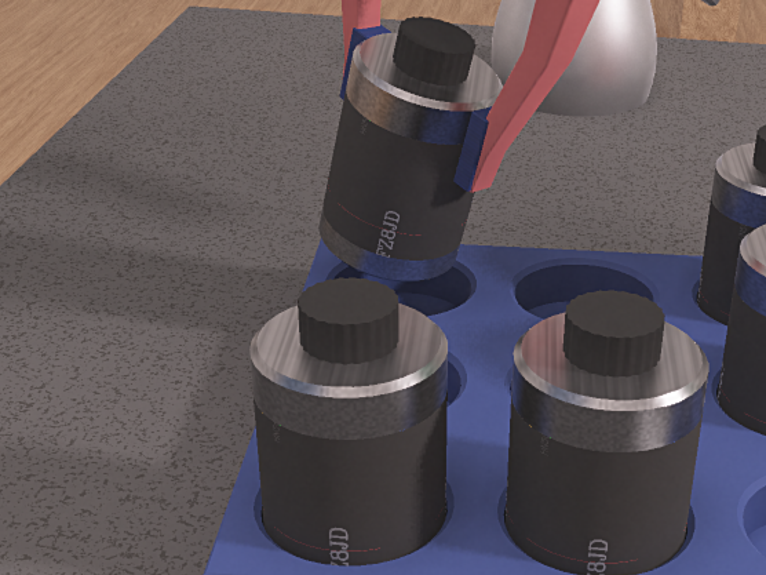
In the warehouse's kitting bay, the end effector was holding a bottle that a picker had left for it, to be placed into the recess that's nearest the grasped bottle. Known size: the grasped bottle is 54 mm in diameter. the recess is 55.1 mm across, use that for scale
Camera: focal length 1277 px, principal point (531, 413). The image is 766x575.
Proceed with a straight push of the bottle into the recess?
No. Swing the bottle's back end 12 deg left and 7 deg farther from the camera, pivoting on its bottom. Shift the bottle 5 mm right and 1 mm closer to the camera. Then guide it straight in.

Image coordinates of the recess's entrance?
(401, 282)

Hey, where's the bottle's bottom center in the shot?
(387, 243)

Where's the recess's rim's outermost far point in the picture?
(400, 251)

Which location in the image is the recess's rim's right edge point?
(471, 282)

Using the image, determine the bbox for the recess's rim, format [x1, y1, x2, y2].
[330, 251, 471, 315]

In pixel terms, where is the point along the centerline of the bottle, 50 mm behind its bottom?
(415, 128)

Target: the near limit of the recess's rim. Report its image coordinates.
(402, 315)

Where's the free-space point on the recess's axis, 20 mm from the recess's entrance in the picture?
(401, 235)

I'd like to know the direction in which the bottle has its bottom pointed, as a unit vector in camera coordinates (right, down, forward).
[-0.27, 0.75, 0.61]

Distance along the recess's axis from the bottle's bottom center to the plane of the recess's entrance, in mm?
16 mm

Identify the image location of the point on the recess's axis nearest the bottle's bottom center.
(401, 244)

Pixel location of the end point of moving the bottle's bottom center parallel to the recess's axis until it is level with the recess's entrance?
(388, 280)

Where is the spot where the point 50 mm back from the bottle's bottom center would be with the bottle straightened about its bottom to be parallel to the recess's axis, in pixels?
(386, 118)
